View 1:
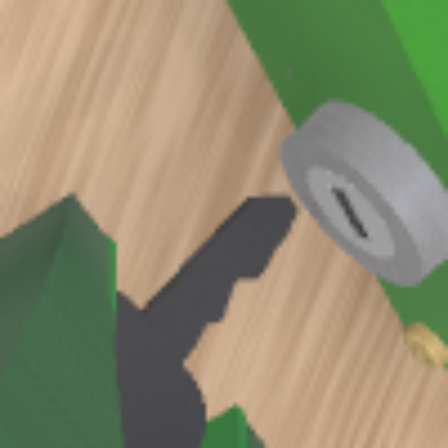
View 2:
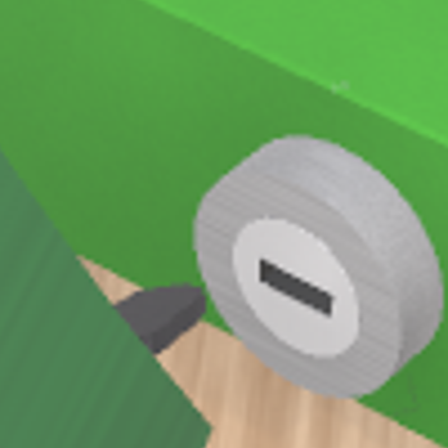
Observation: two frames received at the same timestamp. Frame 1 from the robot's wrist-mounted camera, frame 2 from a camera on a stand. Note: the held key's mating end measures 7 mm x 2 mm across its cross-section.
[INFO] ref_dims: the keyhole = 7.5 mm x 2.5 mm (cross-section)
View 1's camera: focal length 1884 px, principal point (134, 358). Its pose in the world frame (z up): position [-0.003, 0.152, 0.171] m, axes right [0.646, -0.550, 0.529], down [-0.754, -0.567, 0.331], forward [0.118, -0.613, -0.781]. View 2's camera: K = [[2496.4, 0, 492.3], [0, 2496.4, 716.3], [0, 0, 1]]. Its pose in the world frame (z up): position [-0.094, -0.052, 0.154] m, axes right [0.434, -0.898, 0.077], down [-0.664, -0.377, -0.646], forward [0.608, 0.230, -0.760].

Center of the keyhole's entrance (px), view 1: (350, 212)
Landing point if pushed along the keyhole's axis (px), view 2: (236, 264)
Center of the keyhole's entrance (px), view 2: (296, 288)
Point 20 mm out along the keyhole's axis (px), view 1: (219, 335)
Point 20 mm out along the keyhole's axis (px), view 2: (141, 417)
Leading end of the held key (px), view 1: (288, 202)
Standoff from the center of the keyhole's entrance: 5 mm
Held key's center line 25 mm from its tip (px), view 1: (137, 365)

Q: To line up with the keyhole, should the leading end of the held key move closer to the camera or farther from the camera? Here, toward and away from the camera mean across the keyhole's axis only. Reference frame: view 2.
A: Closer

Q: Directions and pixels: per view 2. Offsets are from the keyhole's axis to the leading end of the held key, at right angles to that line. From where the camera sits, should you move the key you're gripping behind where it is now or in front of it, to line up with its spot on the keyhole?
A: In front
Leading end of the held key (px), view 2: (195, 297)
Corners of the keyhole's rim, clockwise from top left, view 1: (329, 184), (344, 190), (370, 240), (356, 234)
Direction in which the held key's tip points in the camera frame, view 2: [0.56, -0.48, 0.67]
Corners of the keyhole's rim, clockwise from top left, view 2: (259, 257), (333, 295), (332, 318), (259, 281)
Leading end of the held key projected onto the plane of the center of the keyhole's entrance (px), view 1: (323, 169)

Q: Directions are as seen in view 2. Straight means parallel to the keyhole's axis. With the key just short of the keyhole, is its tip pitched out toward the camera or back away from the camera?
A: Back away from the camera

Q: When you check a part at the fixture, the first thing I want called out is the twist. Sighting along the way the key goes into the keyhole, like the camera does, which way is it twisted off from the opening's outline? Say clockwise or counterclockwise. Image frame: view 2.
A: counterclockwise

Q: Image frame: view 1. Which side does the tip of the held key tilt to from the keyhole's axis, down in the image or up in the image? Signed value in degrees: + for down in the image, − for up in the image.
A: -4

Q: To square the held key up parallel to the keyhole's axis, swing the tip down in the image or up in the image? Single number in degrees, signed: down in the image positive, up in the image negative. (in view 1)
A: 4
